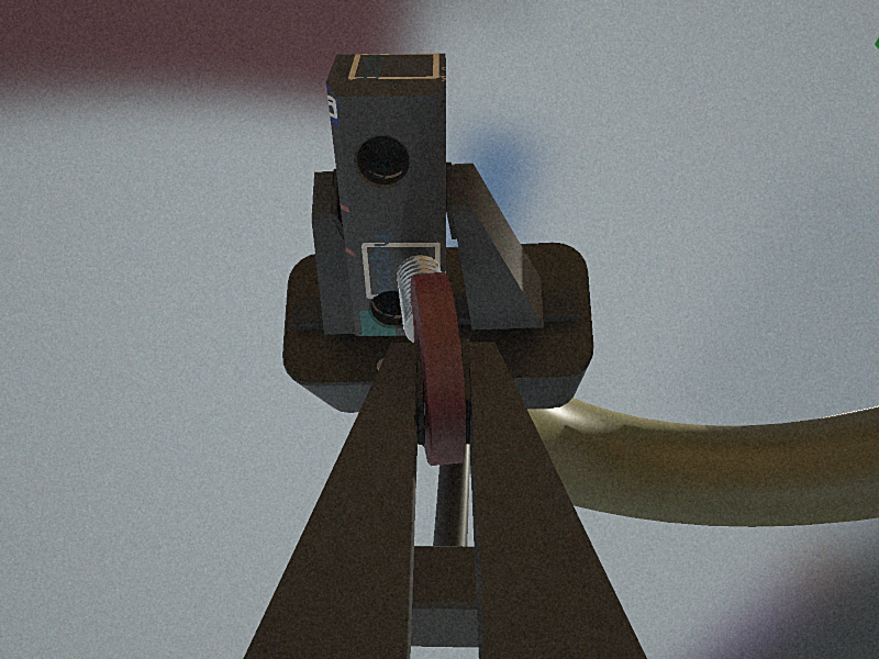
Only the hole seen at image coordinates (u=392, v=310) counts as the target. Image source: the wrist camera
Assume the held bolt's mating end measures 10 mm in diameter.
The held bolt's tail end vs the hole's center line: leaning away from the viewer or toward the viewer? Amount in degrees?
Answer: 1° toward
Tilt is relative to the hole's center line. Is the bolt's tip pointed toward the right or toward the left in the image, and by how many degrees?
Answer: Toward the left, 7°
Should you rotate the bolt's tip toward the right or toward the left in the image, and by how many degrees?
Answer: Toward the right, 7°
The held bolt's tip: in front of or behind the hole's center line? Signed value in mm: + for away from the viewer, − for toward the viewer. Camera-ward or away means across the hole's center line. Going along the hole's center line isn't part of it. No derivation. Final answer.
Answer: -13.7
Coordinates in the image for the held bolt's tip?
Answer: [418, 272]
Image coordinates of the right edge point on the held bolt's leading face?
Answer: [439, 272]
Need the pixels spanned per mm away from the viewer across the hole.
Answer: 3.3
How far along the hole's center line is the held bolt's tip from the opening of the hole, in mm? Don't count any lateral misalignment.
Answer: 3.0 mm
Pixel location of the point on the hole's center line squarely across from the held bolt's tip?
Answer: [392, 317]
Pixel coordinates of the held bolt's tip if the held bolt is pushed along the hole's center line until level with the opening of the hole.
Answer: [418, 264]
